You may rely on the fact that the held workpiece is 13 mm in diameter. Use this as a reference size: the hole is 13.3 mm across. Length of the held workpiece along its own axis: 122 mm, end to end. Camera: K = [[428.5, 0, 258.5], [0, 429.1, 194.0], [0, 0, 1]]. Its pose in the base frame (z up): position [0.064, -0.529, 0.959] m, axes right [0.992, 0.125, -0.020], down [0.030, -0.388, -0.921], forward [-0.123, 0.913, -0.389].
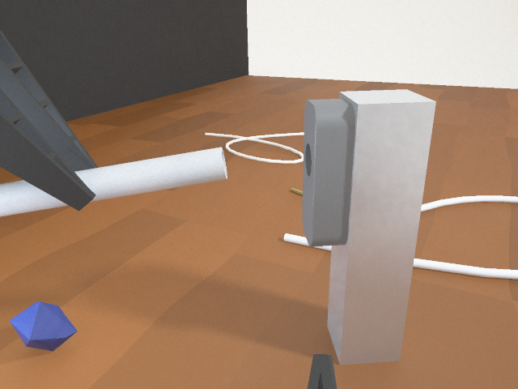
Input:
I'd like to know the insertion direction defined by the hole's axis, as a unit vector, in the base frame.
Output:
[0.98, 0.20, 0.00]
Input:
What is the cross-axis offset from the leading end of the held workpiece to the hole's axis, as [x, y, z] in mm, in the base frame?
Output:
[0.3, -1.4, 0.3]
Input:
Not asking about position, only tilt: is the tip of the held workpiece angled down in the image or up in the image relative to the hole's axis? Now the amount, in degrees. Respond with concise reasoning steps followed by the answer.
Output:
Tip at x=224, y=163
50 mm back along its center line: x=102, y=183
If it were straight, that would be at x=97, y=168
The difference has a component of 15.4 px down in the image
At about 2.51 px/mm, that's 15.4 / 2.51 = 6.1 mm
Its rear end leans asin(6.1 / 50) = 7° that way, so its tip points up in the image
=> 7° up
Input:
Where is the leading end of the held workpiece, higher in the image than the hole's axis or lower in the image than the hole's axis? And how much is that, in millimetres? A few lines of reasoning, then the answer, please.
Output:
Tip at x=224, y=163, hole at x=308, y=160
Gap along the axis ≈ 33.8 mm
Pushed straight in, it lands at x=307, y=159
Its miss has a component of 0.4 px up in the image
Scale that way ≈ 2.48 px/mm
Offset = 0.4 / 2.48 = 0.2 mm
=> 0.2 mm higher
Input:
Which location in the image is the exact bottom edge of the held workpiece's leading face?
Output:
x=227, y=179
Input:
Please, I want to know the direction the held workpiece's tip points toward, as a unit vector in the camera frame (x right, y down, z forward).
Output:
[0.99, -0.16, -0.01]
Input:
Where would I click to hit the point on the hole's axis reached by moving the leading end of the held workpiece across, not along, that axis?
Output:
x=224, y=163
